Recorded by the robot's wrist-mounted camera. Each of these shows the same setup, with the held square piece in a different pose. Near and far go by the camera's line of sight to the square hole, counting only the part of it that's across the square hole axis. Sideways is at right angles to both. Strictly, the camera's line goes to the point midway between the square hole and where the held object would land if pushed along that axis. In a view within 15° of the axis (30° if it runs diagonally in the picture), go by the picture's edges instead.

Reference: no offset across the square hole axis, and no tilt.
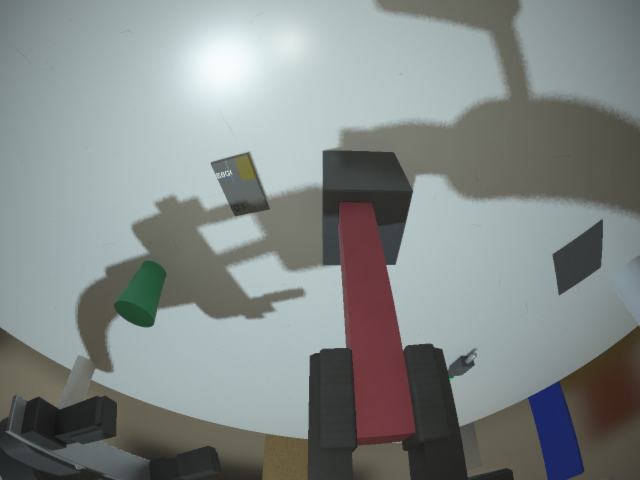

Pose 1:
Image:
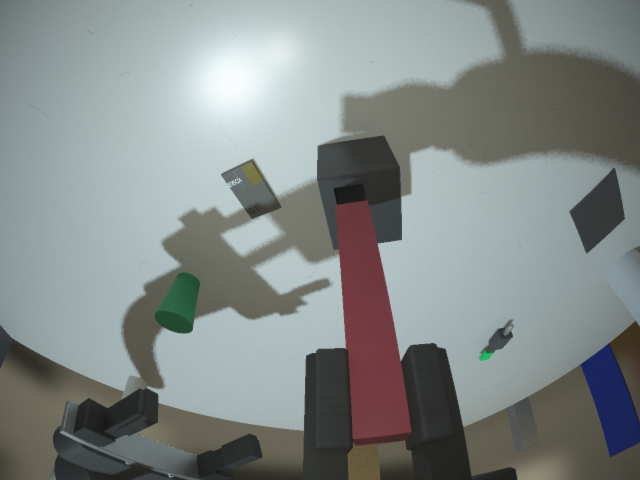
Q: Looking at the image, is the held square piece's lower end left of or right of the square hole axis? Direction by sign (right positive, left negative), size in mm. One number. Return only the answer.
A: 0.0
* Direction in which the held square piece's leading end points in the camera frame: [-0.01, -0.67, 0.75]
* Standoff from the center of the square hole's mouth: 14.2 mm

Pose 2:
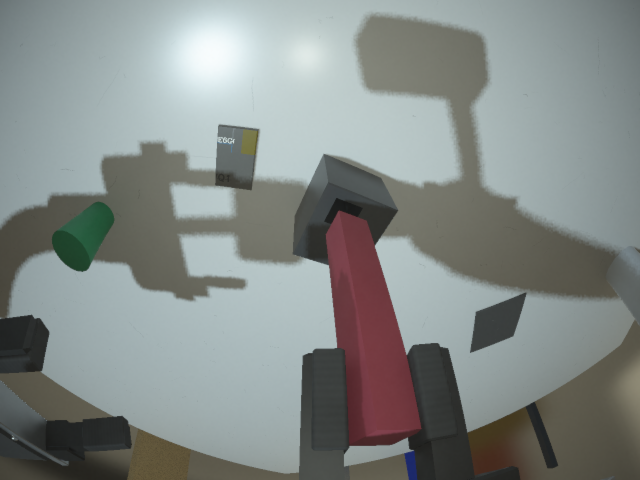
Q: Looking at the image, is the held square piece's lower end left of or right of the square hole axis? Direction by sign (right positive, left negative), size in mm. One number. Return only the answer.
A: 0.0
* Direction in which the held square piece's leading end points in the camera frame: [-0.04, -0.59, 0.81]
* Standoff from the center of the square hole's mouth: 11.8 mm

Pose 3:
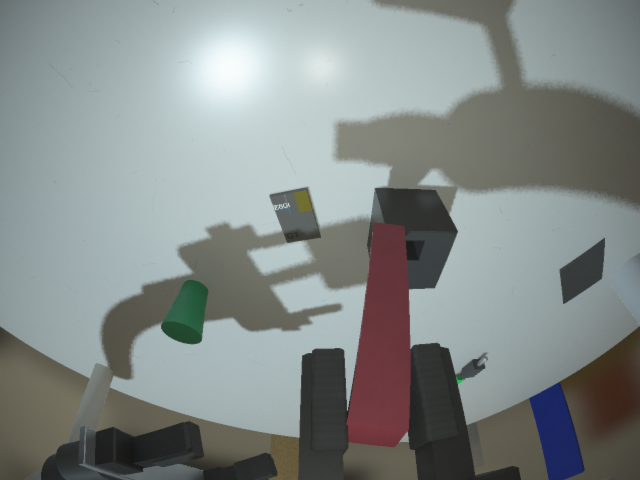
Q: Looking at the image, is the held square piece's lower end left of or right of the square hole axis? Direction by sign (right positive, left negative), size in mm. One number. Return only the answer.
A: -8.7
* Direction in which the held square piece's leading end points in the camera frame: [0.20, -0.53, 0.82]
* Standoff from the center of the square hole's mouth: 5.4 mm

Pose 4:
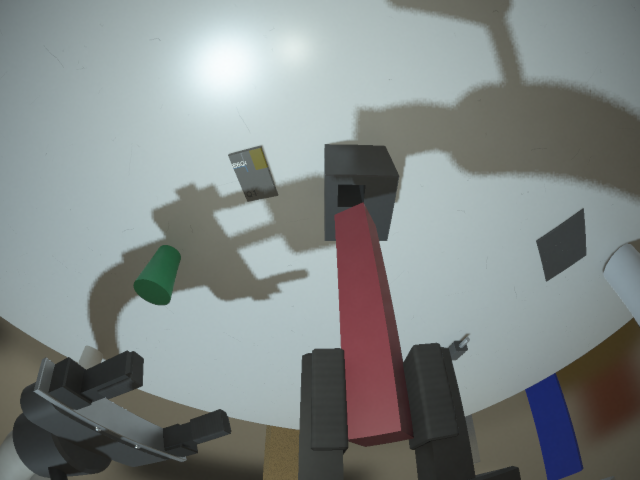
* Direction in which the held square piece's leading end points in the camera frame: [0.01, -0.64, 0.77]
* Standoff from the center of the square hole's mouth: 28.3 mm

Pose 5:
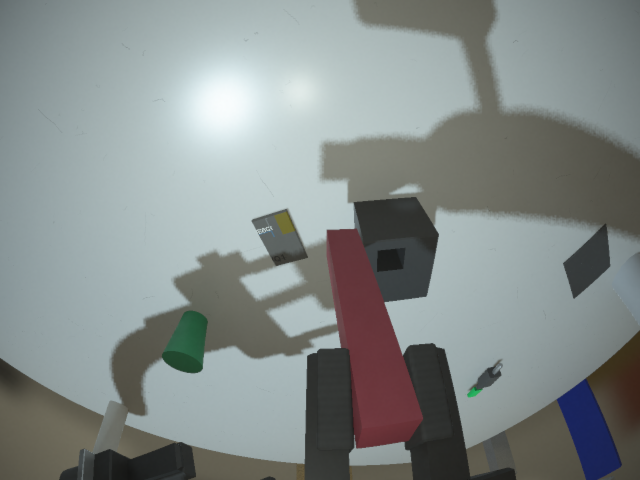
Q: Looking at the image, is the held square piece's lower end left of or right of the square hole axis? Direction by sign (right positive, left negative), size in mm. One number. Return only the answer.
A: -21.7
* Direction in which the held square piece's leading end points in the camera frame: [-0.07, -0.49, 0.87]
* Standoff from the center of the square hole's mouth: 1.4 mm

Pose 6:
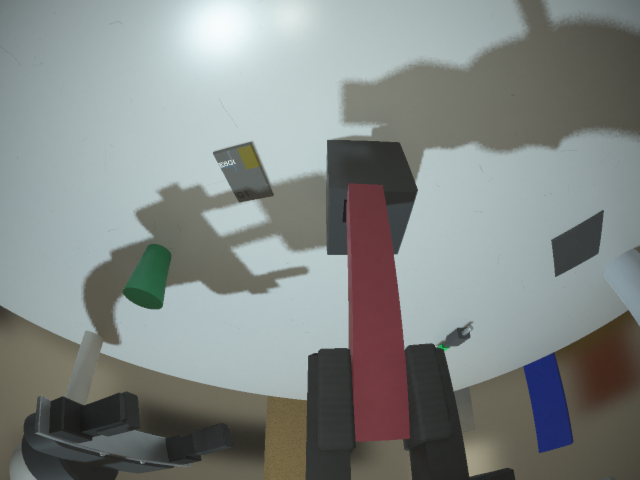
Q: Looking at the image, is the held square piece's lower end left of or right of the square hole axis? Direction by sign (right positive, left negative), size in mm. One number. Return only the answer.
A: 2.9
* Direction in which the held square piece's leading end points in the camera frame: [0.04, -0.77, 0.64]
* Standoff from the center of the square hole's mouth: 1.6 mm

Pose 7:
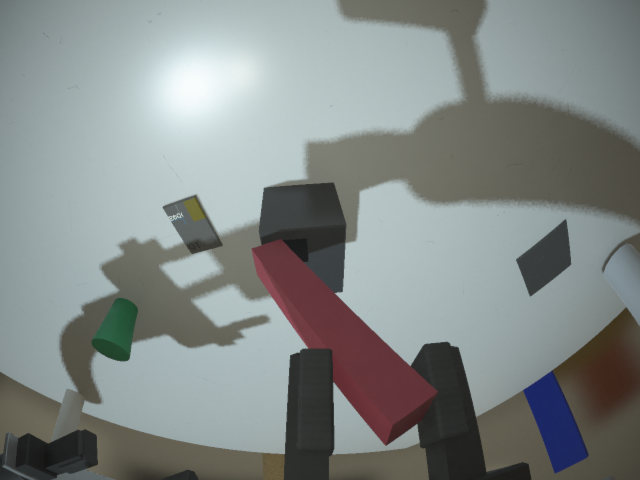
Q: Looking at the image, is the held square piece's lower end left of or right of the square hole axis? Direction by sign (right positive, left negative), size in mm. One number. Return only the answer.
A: -11.1
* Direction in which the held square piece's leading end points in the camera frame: [-0.50, -0.40, 0.77]
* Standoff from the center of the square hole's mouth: 4.3 mm
